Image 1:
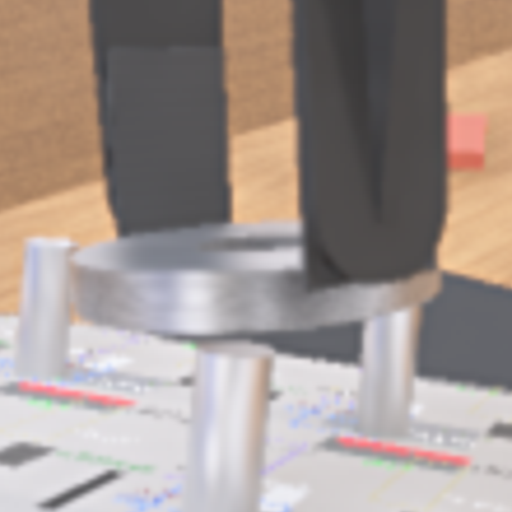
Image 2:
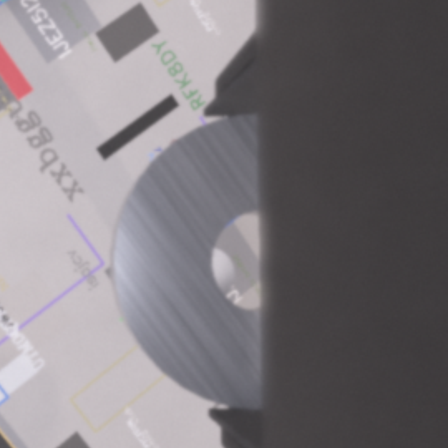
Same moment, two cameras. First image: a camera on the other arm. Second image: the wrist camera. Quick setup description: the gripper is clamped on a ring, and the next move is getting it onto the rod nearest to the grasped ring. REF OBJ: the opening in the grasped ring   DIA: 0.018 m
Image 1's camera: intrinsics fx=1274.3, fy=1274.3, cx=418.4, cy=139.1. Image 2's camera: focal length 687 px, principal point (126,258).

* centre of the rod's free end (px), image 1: (235,349)
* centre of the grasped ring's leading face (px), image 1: (260,296)
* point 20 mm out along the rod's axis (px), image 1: (248,209)
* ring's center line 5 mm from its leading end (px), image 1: (258,262)
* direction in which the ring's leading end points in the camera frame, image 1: [0.04, 1.00, 0.06]
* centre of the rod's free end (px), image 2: (208,275)
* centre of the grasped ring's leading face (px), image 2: (247,261)
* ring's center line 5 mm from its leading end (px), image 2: (256,261)
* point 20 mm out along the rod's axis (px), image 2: (252,284)
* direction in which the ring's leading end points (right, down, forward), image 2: [-0.13, 0.01, 0.99]
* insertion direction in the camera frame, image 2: [-0.26, -0.05, 0.96]
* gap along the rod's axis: 6.9 mm
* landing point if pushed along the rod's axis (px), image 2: (232,259)
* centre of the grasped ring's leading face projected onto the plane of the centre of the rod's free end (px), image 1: (256,343)
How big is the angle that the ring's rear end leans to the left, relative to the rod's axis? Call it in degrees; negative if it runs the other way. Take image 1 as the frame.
+8.1
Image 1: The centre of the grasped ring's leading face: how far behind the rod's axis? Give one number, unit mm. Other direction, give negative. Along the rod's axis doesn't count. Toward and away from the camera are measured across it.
+5.3
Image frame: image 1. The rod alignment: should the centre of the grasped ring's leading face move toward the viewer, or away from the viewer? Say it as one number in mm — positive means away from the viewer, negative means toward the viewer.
-5.3
